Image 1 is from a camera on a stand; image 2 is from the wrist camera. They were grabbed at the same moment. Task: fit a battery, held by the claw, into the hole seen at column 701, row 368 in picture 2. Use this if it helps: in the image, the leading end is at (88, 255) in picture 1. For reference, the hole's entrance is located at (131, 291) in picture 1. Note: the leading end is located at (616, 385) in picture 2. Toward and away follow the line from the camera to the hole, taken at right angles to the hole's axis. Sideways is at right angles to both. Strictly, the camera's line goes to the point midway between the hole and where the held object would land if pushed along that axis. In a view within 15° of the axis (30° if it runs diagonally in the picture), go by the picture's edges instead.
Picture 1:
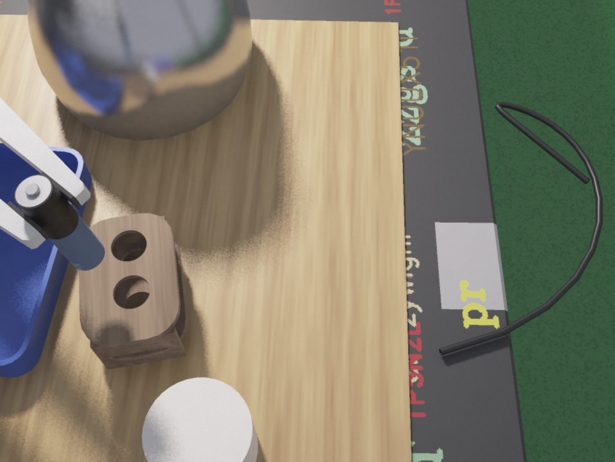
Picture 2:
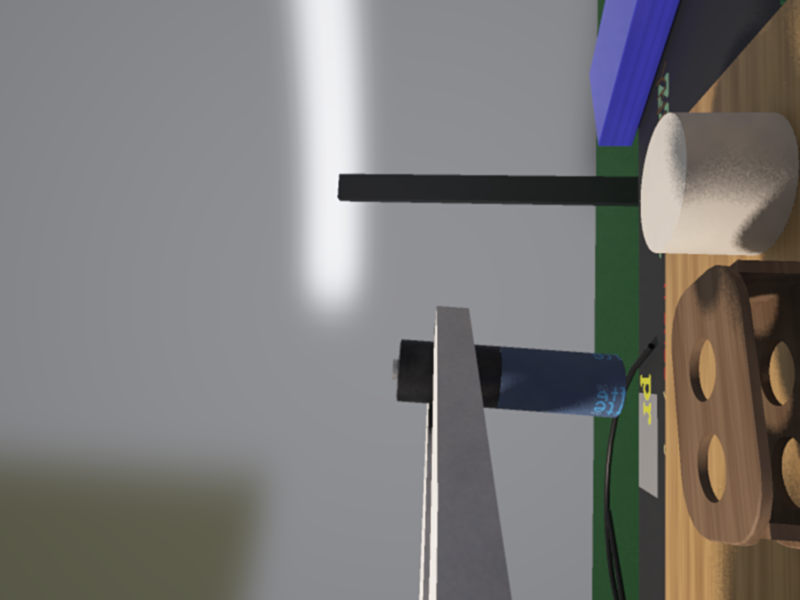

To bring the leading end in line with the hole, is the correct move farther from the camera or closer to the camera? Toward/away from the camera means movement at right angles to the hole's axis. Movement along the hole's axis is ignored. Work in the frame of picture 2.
farther

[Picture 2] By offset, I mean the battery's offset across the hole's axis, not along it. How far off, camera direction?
13 mm too close to the camera.

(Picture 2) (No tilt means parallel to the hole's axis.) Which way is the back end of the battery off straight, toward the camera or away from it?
Toward the camera, by 5.9°.

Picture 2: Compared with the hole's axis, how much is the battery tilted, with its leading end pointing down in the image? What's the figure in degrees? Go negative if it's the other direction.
1.3

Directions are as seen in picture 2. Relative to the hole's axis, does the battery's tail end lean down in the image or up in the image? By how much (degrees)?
up, 1.3 degrees

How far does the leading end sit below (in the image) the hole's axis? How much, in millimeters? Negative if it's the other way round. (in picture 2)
5

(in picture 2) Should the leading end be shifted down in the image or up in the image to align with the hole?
up
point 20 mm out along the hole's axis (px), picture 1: (120, 271)
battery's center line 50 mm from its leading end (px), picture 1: (33, 191)
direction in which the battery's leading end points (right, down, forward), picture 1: [0.12, 0.48, 0.87]
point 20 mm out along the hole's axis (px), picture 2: (617, 364)
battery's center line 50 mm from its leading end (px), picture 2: (398, 369)
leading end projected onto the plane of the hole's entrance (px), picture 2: (725, 391)
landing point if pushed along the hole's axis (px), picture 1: (103, 280)

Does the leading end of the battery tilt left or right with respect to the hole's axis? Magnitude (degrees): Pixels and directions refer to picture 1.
right, 5.5 degrees

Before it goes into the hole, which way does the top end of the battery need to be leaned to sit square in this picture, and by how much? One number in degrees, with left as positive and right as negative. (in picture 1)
-5.5°
